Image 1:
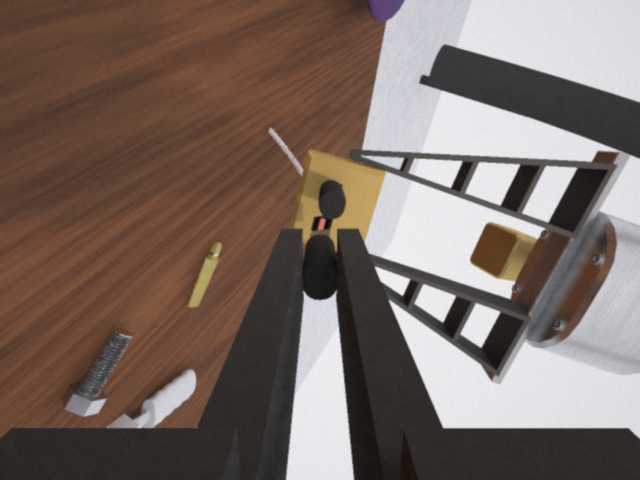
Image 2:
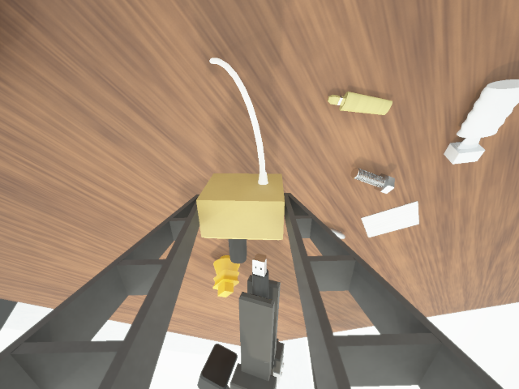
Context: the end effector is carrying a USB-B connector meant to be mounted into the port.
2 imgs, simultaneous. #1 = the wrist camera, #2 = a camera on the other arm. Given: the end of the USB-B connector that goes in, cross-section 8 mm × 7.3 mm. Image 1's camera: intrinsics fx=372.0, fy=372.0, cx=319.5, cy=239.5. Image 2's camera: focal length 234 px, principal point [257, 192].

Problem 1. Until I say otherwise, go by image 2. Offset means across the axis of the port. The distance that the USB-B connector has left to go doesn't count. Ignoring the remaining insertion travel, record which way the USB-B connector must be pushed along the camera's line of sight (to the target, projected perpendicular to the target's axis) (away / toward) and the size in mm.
Toward, 1 mm

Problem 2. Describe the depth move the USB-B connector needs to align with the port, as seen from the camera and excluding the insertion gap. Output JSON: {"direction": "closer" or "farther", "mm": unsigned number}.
{"direction": "closer", "mm": 1}

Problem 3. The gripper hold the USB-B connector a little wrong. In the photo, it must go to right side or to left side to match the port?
Right side

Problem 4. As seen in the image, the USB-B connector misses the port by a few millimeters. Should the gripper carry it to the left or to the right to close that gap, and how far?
To the right, 2 mm

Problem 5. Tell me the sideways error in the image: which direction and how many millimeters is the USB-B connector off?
Left, 2 mm
